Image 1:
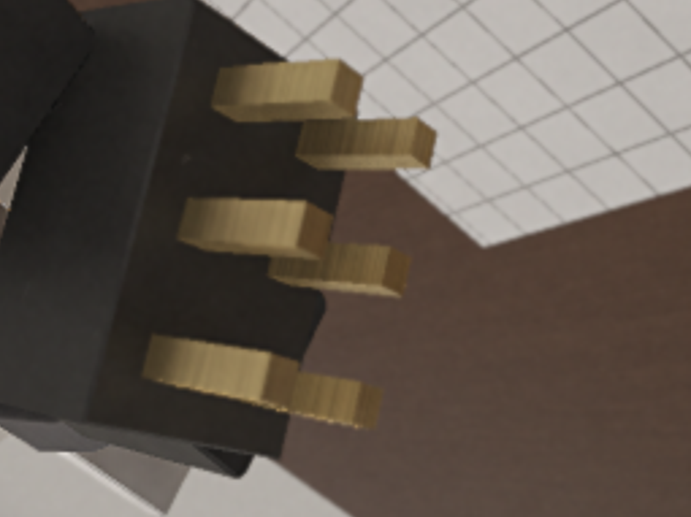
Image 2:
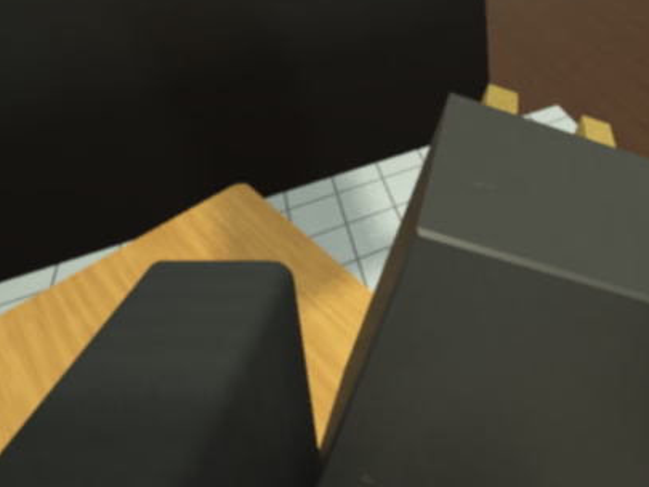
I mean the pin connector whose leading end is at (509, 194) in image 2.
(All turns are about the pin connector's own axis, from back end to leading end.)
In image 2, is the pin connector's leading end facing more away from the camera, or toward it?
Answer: away
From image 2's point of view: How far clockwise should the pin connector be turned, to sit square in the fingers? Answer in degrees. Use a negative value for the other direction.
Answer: -20
